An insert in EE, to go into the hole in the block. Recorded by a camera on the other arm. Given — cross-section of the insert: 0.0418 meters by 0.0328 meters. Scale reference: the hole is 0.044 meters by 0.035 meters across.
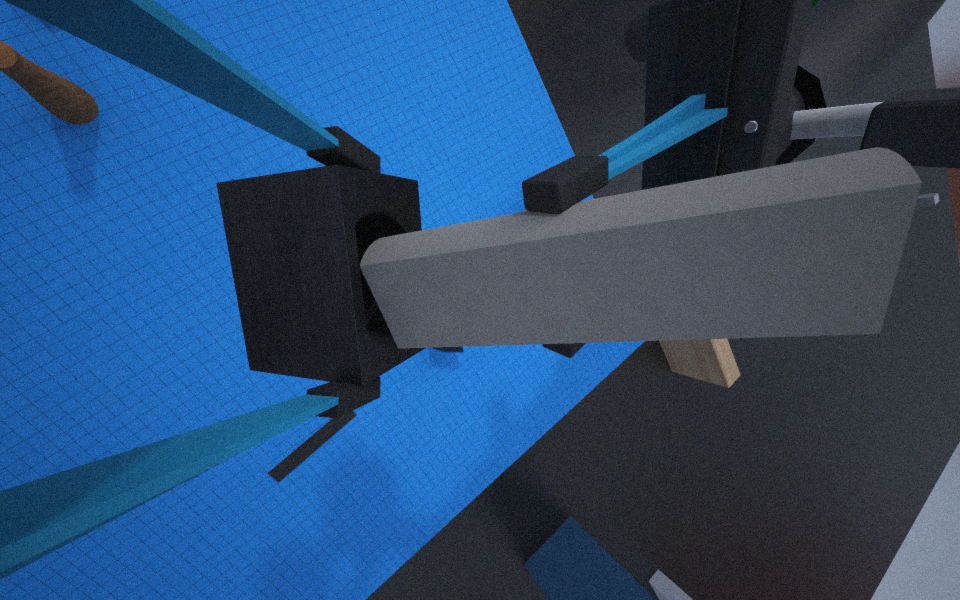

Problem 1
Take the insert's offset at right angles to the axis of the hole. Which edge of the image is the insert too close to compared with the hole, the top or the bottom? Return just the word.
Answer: bottom
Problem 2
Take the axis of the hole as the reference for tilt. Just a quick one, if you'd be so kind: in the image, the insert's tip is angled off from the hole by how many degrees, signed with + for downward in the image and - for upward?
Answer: +6.0°
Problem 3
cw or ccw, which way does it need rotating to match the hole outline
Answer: cw
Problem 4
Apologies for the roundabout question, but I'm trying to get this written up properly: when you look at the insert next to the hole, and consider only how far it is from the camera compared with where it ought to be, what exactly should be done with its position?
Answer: Move it closer to the camera
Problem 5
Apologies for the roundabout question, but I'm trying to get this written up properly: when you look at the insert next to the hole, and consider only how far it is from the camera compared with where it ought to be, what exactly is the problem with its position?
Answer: It's too far from the camera
